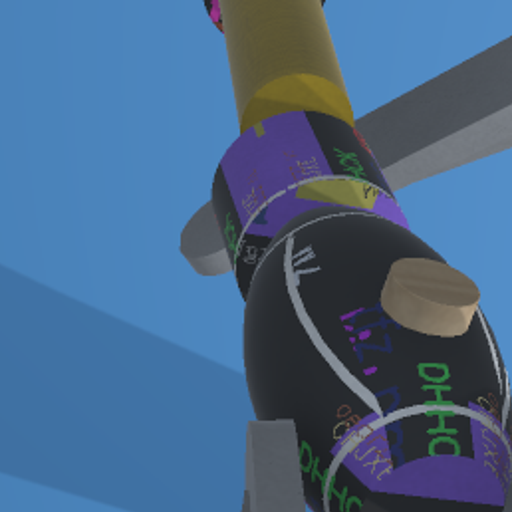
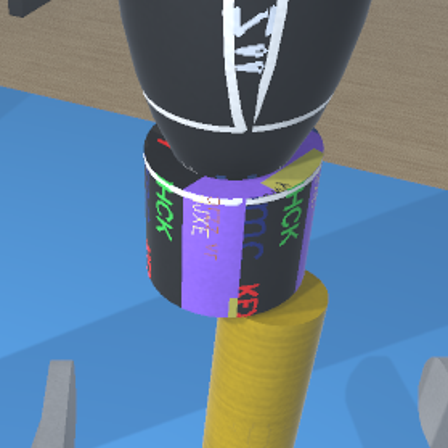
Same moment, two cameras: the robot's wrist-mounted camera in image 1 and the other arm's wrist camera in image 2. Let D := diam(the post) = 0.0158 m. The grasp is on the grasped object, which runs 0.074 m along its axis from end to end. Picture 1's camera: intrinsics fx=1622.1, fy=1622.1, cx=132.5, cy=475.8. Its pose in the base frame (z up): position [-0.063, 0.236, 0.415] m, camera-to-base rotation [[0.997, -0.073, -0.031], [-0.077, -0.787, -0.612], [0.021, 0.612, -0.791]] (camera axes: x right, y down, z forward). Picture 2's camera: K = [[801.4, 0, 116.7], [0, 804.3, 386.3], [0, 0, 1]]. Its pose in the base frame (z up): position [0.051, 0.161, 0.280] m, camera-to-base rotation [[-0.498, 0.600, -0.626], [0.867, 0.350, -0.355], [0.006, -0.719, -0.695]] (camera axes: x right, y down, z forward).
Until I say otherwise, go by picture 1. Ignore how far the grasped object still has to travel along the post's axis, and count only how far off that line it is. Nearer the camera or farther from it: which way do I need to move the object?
Nearer the camera.
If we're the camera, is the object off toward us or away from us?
away from us
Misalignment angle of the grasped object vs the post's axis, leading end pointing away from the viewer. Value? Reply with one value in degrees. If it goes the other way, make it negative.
-1
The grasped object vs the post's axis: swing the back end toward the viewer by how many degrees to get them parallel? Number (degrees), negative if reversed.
+1
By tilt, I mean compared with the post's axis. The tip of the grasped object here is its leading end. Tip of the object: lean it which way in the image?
Right
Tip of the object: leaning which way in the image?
Left
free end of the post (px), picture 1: [297, 127]
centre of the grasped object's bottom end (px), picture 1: [293, 187]
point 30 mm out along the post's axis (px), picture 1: [321, 233]
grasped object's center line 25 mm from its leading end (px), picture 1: [331, 277]
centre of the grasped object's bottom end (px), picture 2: [224, 264]
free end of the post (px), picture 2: [274, 291]
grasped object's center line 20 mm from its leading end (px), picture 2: [232, 148]
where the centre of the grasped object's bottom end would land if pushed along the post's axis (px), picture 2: [224, 271]
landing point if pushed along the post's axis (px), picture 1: [292, 182]
